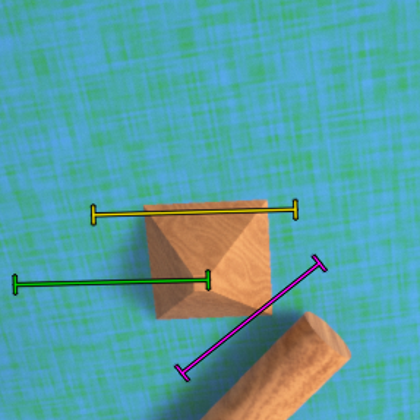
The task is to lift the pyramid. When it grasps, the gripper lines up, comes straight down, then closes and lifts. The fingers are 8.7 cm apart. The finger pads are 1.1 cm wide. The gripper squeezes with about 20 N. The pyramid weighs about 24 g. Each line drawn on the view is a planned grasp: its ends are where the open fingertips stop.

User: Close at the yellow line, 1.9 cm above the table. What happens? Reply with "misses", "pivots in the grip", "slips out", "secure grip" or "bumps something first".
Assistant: misses
